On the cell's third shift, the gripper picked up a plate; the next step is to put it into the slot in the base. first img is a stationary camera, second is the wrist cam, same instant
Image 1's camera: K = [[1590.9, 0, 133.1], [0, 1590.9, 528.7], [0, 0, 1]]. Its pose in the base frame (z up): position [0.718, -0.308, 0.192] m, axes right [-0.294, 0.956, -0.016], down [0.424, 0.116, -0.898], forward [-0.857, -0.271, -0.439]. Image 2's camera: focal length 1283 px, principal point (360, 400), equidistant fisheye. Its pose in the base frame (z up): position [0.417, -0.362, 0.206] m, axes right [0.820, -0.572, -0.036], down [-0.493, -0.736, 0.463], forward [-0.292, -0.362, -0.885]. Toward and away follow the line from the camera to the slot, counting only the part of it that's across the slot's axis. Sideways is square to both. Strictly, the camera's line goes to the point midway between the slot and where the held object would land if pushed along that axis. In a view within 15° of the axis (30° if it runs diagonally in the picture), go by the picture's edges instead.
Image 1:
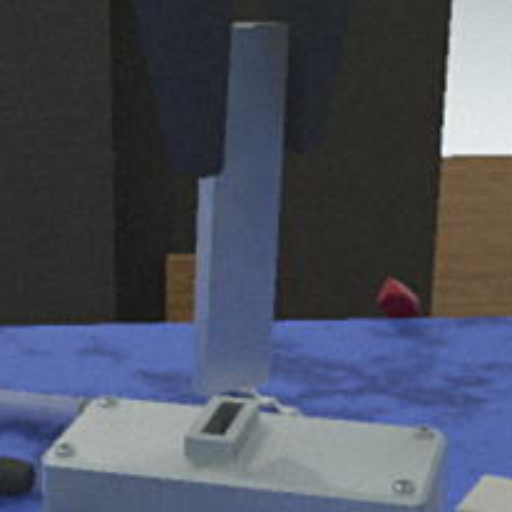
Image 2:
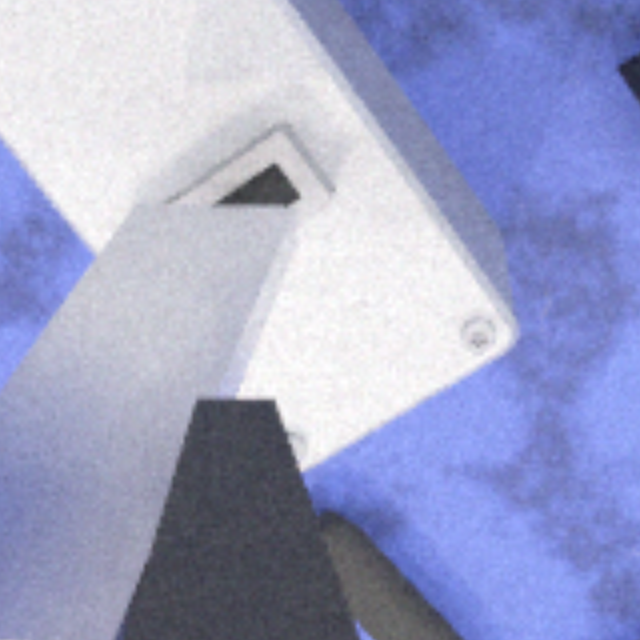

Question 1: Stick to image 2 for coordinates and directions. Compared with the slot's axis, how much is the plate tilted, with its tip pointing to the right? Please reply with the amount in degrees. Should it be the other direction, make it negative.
+3
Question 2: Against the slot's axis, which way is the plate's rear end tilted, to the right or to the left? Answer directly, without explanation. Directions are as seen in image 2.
Left
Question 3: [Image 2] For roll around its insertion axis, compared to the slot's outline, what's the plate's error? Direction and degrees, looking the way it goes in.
Clockwise 35°
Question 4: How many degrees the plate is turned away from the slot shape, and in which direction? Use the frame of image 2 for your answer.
35° clockwise
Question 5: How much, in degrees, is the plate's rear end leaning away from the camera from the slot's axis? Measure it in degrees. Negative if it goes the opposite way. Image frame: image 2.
+4
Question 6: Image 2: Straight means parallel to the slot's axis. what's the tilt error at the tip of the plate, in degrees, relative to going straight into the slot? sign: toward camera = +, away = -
+4°
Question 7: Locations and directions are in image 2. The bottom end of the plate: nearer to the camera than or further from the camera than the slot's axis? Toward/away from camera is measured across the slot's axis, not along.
Nearer
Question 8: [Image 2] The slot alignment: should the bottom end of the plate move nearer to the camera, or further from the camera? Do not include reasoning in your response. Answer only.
Further
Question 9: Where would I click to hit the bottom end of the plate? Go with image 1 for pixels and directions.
(230, 387)
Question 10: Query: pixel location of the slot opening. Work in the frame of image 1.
(222, 417)
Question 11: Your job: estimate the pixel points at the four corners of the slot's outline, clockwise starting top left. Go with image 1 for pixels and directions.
(221, 400), (245, 403), (223, 435), (199, 433)
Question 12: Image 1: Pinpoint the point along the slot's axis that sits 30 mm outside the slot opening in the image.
(224, 300)
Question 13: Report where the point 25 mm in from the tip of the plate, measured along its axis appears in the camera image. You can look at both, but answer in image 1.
(235, 286)
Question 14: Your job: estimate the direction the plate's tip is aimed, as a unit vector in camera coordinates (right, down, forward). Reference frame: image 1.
[-0.02, 0.93, 0.37]
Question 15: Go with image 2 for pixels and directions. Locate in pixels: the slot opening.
(223, 224)
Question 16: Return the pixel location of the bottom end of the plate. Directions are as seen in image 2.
(216, 222)
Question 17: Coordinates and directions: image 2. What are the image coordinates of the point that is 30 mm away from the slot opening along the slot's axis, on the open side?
(187, 314)
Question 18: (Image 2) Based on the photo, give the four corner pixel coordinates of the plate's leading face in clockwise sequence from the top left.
(136, 202), (297, 206), (298, 242), (139, 237)
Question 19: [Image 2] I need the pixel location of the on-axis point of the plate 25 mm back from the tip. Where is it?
(168, 307)
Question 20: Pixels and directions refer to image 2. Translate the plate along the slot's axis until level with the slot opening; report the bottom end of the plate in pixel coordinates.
(226, 199)
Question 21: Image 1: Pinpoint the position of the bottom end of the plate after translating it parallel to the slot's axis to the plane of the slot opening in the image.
(230, 422)
